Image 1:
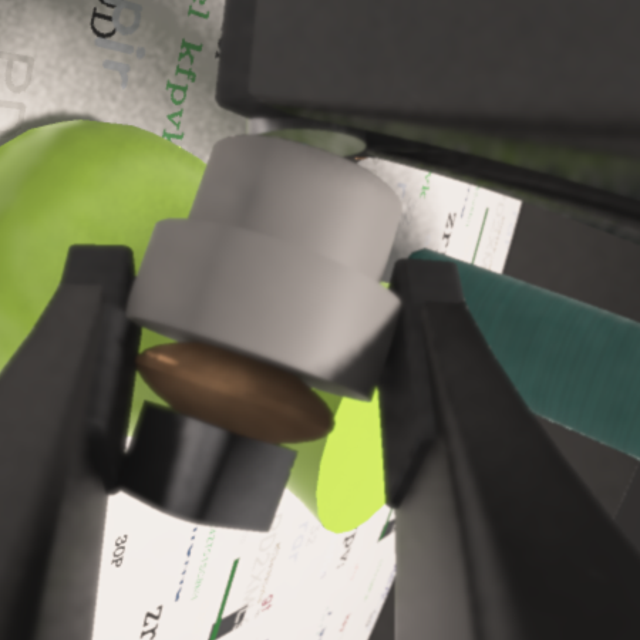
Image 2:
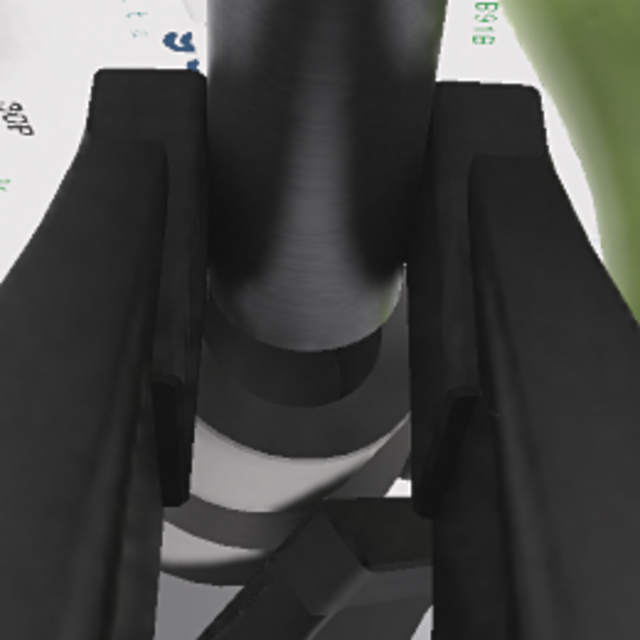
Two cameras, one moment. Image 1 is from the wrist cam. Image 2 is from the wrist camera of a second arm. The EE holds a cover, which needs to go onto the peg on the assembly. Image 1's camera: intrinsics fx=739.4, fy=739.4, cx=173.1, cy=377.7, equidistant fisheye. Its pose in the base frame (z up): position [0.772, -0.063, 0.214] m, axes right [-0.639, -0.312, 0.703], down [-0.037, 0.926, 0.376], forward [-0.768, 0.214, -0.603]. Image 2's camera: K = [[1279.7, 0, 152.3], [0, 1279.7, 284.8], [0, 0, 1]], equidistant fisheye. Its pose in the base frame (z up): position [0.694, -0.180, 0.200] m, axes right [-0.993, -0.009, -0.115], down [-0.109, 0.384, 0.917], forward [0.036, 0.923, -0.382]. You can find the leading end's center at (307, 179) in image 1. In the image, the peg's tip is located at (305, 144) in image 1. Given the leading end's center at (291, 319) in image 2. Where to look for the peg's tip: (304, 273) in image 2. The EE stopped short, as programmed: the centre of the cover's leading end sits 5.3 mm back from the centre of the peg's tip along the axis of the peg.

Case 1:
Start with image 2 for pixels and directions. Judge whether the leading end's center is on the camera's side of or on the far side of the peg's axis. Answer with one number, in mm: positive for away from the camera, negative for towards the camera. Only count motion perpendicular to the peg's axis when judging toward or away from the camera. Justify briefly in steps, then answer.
Image 2: leading end at (291, 319), peg at (304, 273)
Image 1: leading end at (307, 179), peg at (305, 144)
Let g be the gap along the axis, d the offset away from image 2's camera, and s the offset to the right in image 2
s ≈ -0.8 mm
In image 2 it looks 4.2 mm out along the axis: 0.66 g - 0.76 d = 4.2
In image 1 it looks 4.8 mm out along the axis: 0.97 g + 0.13 d + 0.2 s = 4.8
Solving: g = 5.2 mm, d = -1.0 mm
Final answer: -1.0
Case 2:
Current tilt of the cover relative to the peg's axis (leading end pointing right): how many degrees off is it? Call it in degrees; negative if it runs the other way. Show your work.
Leading end at (291, 319)
30 mm back along its center line: (211, 441)
If it were straight, that would be at (276, 492)
The difference has a component of 69.9 px left
At about 9.18 px/mm, that's 69.9 / 9.18 = 7.6 mm
Its back end leans asin(7.6 / 30) = 15° that way, so its leading end points right
Final answer: 15
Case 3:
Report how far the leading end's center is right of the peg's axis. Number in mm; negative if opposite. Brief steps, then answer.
Leading end at (291, 319), peg at (304, 273)
Gap along the axis ≈ 5.3 mm
Pushed straight on, it lands at (294, 280)
Its miss has a component of 9.7 px left
Scale that way ≈ 11.56 px/mm
Offset = 9.7 / 11.56 = 0.8 mm
Final answer: -0.8
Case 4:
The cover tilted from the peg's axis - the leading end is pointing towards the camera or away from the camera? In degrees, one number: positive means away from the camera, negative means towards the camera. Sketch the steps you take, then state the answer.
Leading end at (291, 319)
30 mm back along its center line: (211, 441)
If it were straight, that would be at (276, 492)
The difference has a component of 37.7 px away from the camera
At about 7.77 px/mm, that's 37.7 / 7.77 = 4.9 mm
Its back end leans asin(4.9 / 30) = 9° that way, so its leading end points towards the camera
Final answer: -9
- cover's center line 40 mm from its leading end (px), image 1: (213, 456)
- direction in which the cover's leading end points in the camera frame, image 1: [0.33, -0.94, 0.00]
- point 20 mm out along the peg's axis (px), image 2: (292, 405)
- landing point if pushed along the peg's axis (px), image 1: (307, 142)
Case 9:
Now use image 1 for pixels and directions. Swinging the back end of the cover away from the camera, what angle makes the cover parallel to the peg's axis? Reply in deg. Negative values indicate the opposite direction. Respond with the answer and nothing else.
8
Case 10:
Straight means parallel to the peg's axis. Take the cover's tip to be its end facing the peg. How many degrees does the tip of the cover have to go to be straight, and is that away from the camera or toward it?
8°, toward the camera
